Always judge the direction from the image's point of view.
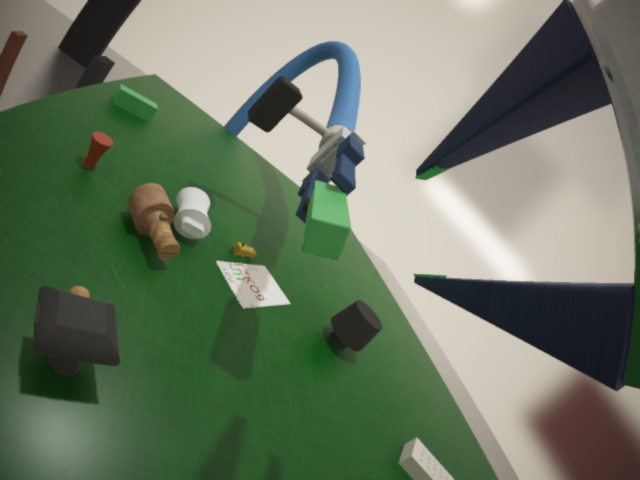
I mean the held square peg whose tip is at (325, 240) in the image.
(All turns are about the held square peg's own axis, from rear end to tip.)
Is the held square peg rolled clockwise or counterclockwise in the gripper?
Counterclockwise
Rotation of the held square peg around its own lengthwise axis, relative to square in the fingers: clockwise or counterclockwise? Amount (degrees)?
Counterclockwise, 28 deg
